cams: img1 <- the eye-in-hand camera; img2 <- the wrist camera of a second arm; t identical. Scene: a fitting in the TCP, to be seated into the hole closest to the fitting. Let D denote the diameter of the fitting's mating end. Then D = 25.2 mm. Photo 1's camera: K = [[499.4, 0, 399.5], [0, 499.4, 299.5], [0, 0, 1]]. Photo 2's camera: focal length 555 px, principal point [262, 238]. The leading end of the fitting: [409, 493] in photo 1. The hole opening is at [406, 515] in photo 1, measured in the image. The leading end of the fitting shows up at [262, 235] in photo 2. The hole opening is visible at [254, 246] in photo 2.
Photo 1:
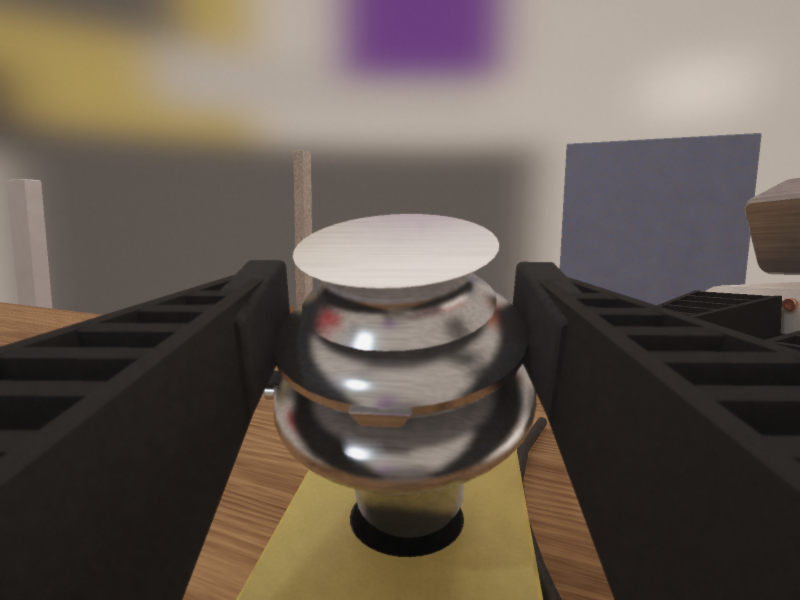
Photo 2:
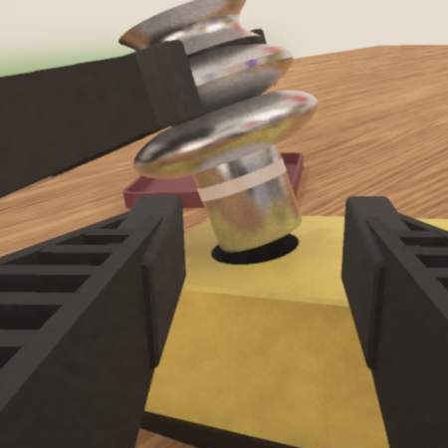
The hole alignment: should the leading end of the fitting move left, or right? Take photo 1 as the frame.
Left
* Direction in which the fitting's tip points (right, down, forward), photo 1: [0.05, 0.89, 0.45]
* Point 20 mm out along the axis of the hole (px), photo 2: [244, 181]
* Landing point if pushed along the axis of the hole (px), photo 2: [264, 247]
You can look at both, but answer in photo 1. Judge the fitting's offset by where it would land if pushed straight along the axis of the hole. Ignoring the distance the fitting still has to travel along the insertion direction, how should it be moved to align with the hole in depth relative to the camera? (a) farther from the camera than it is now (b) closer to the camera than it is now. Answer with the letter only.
b
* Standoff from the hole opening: 0.004 m
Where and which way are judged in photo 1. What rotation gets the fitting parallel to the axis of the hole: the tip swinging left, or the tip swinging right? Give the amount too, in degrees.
3 degrees left
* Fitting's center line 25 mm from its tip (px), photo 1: [405, 408]
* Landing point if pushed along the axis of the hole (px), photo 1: [409, 507]
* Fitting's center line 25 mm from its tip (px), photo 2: [232, 153]
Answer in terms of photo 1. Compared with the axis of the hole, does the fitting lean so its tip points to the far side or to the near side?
Far side
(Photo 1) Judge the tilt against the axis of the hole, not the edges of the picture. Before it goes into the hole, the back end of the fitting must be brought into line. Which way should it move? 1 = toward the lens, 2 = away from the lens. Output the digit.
2
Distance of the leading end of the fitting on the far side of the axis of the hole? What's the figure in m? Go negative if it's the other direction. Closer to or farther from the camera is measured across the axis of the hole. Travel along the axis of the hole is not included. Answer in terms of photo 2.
-0.002
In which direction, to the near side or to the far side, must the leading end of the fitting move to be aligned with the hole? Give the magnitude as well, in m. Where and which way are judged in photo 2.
0.002 m to the far side
